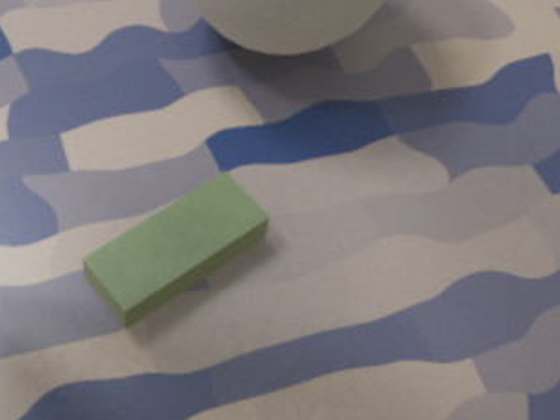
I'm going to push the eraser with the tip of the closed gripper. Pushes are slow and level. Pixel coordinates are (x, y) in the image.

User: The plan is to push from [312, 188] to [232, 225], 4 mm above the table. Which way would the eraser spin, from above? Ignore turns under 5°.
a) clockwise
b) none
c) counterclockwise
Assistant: b
